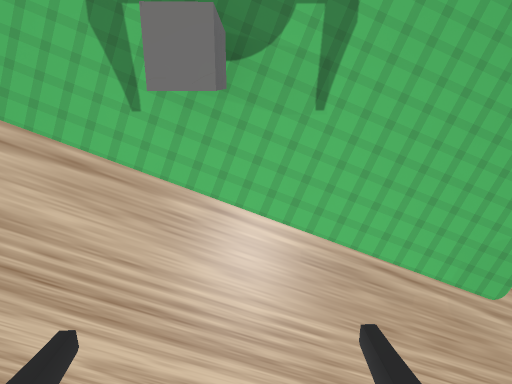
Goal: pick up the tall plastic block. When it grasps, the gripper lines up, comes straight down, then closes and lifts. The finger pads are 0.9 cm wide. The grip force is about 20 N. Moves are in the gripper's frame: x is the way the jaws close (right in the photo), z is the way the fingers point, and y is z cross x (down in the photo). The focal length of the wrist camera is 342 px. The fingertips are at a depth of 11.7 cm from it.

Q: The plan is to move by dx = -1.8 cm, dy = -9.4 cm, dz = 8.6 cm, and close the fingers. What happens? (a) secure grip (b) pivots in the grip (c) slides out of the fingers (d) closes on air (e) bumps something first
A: a

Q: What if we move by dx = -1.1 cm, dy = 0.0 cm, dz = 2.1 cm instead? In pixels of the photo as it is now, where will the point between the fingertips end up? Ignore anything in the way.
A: [197, 299]

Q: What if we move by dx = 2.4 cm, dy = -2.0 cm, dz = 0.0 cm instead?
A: [292, 283]
